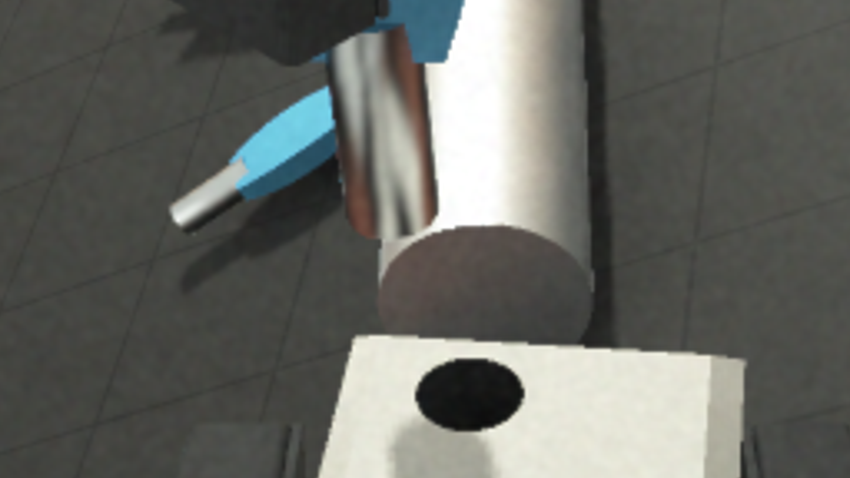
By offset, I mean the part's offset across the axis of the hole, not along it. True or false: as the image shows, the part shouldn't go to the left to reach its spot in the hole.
True
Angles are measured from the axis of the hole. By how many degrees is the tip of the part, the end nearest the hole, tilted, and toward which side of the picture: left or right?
2.3° to the right
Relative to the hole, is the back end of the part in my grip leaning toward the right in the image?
No
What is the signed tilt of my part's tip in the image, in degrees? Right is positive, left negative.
2.3°
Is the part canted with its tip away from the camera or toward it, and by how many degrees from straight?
Tip toward the camera, 2.6°
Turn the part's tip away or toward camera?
away
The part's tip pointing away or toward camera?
toward
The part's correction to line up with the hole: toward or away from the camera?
Toward
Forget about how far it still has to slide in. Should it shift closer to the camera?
Yes
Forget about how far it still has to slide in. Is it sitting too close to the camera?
No
